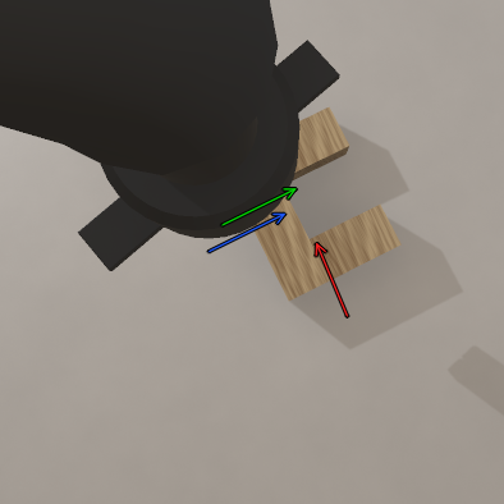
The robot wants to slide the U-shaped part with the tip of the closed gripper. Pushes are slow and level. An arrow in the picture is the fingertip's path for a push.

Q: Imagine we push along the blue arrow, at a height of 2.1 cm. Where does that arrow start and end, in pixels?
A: From (208, 251) to (284, 214)

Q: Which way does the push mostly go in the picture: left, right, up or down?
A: right

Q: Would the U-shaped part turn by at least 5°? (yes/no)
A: no
